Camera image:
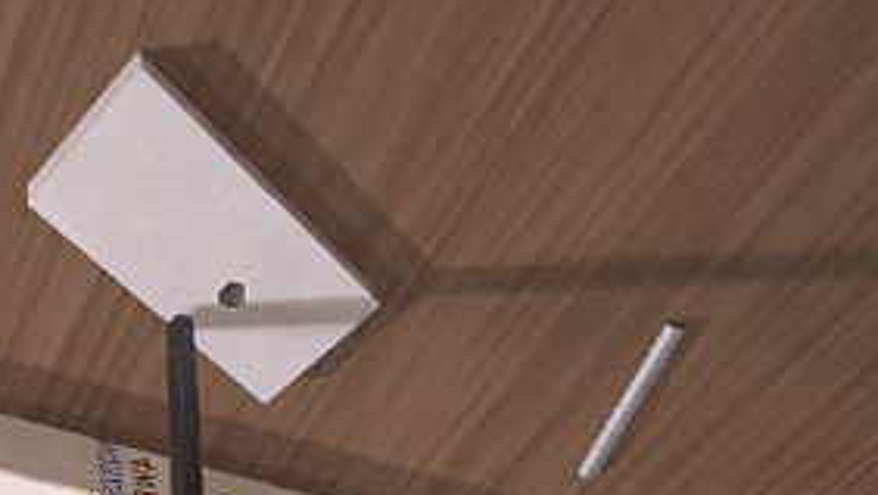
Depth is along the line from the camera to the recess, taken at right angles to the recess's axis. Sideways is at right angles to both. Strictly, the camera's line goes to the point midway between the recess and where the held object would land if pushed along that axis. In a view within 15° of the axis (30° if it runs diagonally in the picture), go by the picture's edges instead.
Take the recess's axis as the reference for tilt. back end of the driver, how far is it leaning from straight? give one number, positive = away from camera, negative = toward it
+3°

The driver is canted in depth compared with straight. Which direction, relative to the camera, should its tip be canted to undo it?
Away from the camera

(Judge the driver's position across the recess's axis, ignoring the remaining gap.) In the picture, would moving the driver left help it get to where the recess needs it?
No

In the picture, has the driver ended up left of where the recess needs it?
Yes

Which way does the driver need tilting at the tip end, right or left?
Left

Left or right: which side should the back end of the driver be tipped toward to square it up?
Right

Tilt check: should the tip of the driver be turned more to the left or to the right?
left
